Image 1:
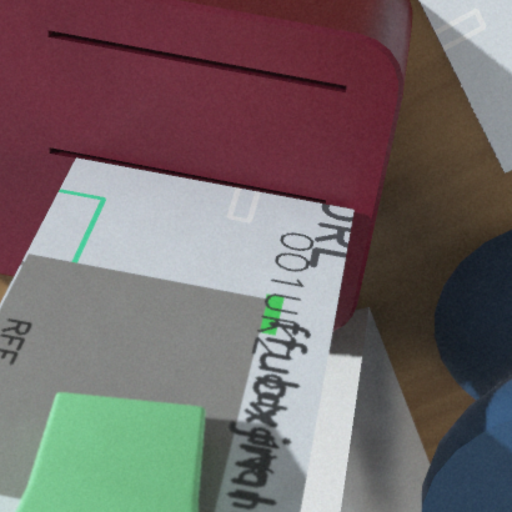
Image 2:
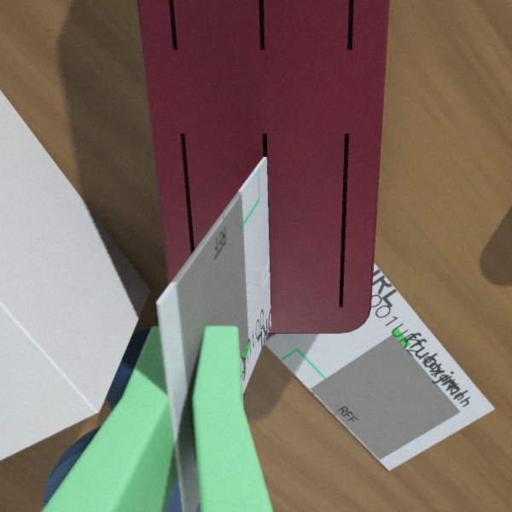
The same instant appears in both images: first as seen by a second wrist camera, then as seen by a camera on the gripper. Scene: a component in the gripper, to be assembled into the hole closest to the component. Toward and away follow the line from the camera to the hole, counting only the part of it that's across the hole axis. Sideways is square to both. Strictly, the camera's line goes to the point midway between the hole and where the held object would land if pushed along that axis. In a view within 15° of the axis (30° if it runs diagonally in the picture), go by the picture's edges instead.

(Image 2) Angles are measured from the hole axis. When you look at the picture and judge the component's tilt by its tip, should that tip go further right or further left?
The tip should go further left.

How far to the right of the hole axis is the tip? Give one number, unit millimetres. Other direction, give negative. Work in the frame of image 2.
1

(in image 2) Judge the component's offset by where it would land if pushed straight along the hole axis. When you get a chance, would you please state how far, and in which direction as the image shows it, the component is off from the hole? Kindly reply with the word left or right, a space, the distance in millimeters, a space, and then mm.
right 1 mm

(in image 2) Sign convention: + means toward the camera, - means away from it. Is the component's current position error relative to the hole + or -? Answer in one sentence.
The error is -.

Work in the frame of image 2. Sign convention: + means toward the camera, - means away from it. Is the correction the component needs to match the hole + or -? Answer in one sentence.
The correction is +.

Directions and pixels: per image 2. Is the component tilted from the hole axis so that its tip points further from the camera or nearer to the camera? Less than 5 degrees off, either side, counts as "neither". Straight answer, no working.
neither

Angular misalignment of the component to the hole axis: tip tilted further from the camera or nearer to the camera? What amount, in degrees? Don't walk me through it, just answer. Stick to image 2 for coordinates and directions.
nearer, 2 degrees

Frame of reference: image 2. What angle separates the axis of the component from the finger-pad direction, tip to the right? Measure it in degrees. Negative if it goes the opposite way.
10
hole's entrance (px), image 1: (186, 176)
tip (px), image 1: (214, 185)
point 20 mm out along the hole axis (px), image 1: (161, 225)
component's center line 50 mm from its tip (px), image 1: (150, 371)
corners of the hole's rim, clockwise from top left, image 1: (54, 148), (320, 199), (319, 205), (54, 154)
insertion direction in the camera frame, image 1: [0.15, -0.60, 0.78]
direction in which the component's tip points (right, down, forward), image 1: [0.16, -0.73, 0.67]
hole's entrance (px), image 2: (267, 226)
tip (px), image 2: (267, 246)
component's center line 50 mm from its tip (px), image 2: (223, 331)
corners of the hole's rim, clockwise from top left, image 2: (262, 137), (267, 137), (271, 304), (267, 304)
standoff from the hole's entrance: 1 mm
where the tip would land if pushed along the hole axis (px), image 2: (268, 244)
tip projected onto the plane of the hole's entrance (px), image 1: (216, 181)

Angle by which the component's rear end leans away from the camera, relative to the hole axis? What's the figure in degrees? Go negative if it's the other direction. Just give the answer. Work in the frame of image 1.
9

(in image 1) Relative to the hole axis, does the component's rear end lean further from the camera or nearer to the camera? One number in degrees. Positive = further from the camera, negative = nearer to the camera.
9
